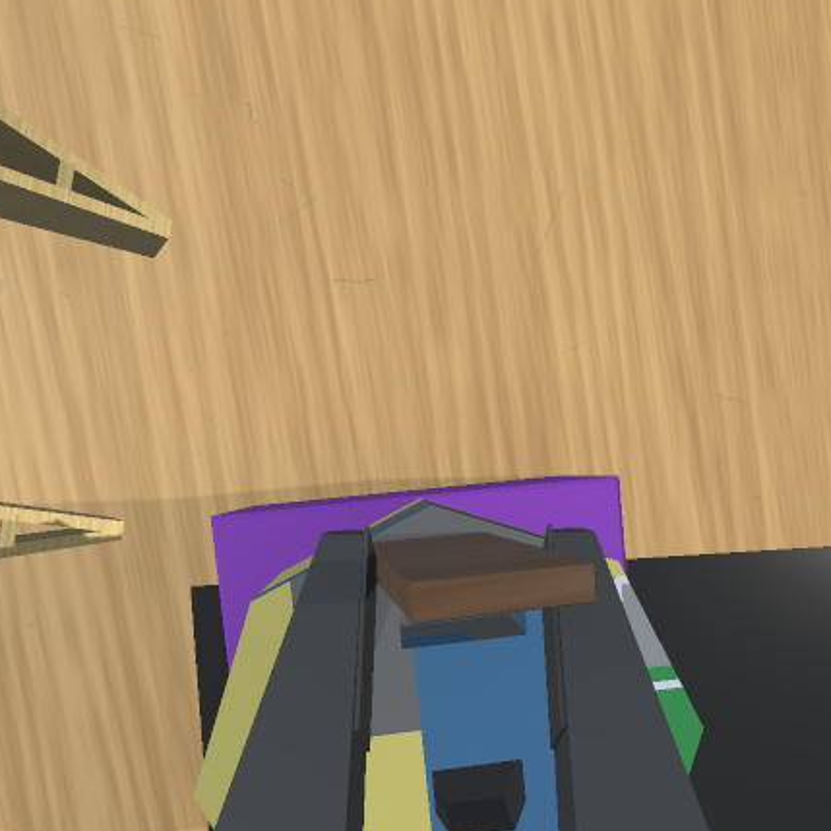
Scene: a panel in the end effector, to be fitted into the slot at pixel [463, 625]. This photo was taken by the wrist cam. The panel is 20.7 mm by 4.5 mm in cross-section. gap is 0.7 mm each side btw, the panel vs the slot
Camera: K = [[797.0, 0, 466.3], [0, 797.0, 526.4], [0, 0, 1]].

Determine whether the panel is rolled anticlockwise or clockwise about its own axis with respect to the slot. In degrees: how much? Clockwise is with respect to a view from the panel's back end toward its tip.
Clockwise, 1 degree

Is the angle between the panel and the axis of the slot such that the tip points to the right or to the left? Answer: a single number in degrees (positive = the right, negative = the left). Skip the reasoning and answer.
-7

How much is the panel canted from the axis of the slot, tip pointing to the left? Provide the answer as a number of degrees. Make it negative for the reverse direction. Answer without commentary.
7

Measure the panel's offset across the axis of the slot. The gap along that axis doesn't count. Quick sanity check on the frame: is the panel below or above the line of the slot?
Above

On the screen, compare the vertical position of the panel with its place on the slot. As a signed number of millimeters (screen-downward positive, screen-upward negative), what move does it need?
+13.5 mm

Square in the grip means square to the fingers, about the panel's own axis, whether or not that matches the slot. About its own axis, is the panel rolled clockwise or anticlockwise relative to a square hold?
Anticlockwise
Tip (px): x=424, y=550
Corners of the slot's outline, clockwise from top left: x=398, y=615, x=524, y=601, x=527, y=634, x=402, y=649
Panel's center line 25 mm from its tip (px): x=455, y=566
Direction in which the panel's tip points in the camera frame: [-0.23, -0.06, 0.97]

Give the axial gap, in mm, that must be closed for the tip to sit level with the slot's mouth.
Can't tell exactly from nearly end-on: about 0 to 15 mm. A look from the side would help.
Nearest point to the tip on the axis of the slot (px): x=464, y=627
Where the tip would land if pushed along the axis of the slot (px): x=423, y=549
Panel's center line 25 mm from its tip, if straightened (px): x=433, y=567
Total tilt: 7 degrees
